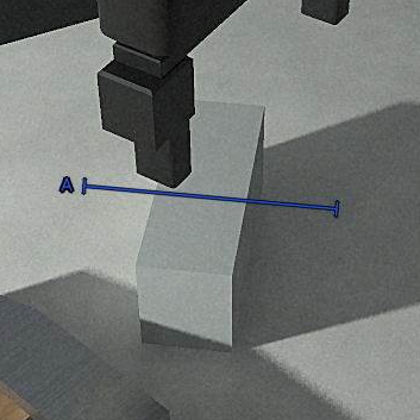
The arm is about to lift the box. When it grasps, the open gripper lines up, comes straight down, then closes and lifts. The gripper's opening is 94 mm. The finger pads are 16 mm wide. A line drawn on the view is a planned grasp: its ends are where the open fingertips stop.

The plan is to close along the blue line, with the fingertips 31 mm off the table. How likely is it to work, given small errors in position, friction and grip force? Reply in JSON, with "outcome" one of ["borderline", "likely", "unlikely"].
{"outcome": "likely"}
